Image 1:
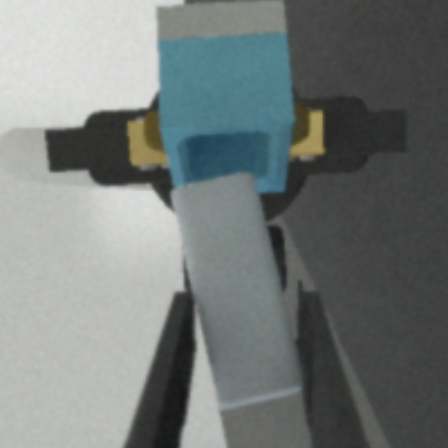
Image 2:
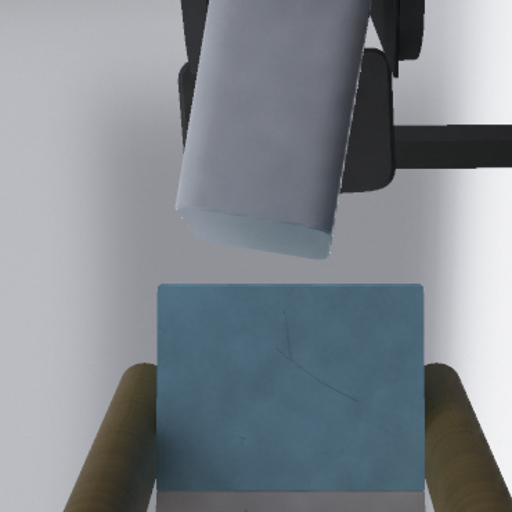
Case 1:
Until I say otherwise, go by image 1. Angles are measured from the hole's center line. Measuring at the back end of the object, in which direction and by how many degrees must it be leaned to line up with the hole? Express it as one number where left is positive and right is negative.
+10°
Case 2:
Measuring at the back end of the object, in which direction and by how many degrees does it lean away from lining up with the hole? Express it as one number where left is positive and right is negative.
-10°
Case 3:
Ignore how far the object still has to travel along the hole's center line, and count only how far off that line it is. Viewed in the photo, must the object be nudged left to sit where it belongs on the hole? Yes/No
No
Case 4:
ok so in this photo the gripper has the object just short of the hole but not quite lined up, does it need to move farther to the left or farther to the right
farther to the right
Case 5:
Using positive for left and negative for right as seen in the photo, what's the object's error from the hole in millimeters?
+5 mm
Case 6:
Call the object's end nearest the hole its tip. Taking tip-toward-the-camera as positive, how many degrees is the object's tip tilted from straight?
3 degrees
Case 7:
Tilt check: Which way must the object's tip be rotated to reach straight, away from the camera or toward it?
The tip must be rotated 3° away from the camera.
